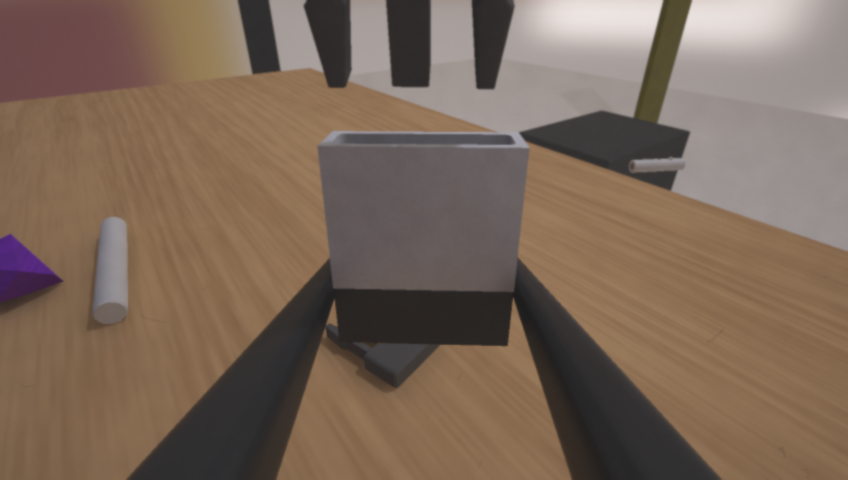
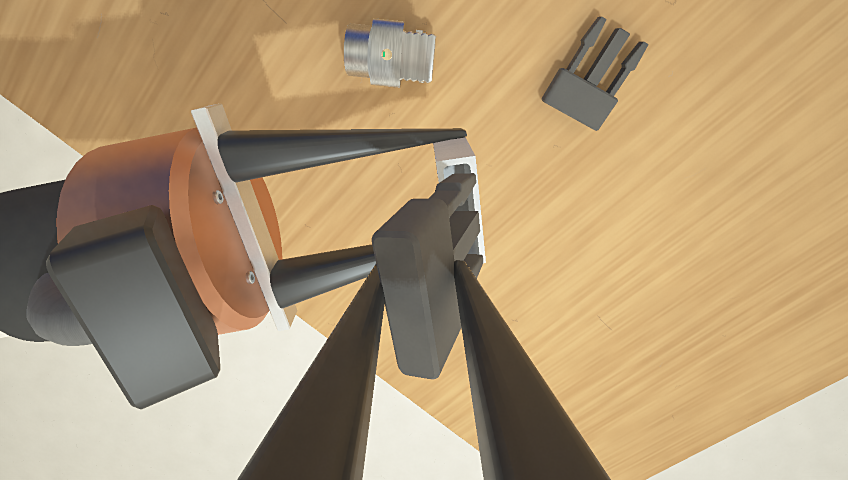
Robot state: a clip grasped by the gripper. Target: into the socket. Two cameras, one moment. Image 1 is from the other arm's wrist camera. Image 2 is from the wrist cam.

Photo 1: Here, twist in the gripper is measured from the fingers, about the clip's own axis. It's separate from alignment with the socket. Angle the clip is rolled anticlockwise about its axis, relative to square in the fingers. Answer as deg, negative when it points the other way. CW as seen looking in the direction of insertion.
8
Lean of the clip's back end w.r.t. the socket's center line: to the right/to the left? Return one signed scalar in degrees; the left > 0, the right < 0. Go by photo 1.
1
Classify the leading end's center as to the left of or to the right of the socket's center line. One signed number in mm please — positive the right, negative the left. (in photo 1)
-2.2
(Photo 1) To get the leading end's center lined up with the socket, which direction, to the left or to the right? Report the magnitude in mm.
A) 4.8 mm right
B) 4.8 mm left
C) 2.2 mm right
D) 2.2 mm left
C
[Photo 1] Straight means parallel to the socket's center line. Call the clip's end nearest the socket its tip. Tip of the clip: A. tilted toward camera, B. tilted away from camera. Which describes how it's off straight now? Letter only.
B
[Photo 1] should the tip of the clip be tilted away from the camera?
no
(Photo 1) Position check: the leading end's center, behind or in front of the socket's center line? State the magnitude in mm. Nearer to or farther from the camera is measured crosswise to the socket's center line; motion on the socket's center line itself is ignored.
1.1 mm behind
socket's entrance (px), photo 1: (423, 138)
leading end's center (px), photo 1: (411, 78)
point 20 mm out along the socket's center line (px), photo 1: (423, 22)
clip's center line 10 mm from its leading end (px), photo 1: (410, 21)
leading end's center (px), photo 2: (467, 220)
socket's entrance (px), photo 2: (462, 215)
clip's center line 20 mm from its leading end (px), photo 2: (448, 249)
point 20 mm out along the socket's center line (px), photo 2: (468, 239)
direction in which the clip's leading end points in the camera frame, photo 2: [0.35, -0.43, 0.83]
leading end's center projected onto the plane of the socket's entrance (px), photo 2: (464, 208)
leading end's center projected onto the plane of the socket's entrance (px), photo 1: (412, 137)
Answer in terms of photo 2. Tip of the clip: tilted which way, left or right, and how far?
21° to the right
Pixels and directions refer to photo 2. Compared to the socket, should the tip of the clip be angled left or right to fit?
Left.
